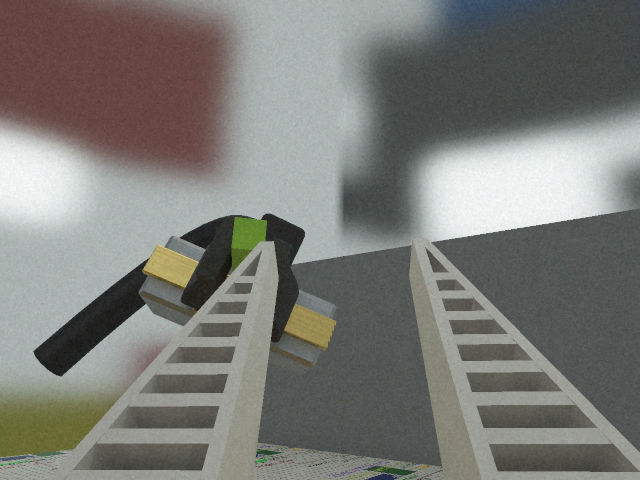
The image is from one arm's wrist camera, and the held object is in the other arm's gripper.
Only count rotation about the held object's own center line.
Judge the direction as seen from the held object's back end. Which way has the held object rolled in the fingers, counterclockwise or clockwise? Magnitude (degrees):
clockwise, 19.0°
